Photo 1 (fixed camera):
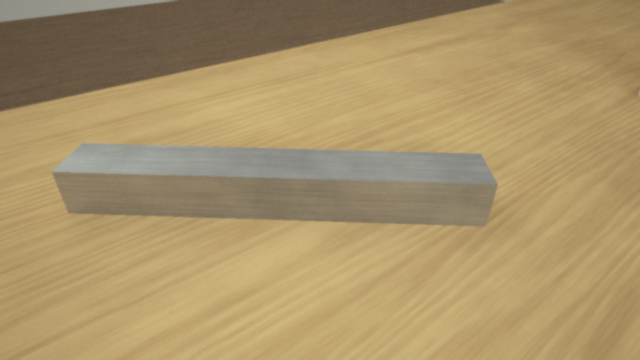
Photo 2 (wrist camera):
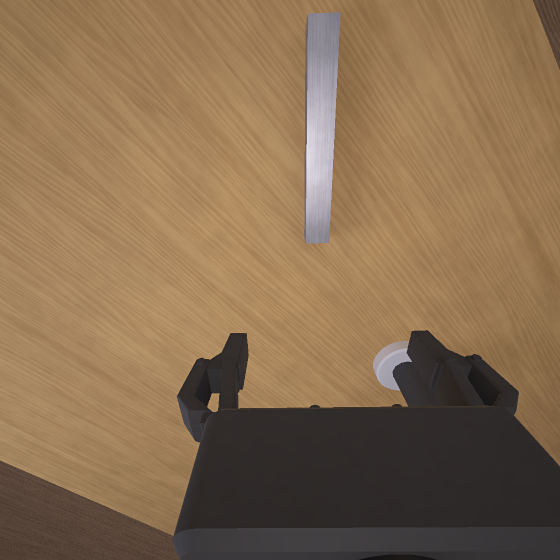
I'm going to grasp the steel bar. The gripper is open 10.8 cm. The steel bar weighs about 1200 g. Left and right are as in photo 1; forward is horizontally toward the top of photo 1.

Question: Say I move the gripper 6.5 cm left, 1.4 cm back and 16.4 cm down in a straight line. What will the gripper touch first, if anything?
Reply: Nothing
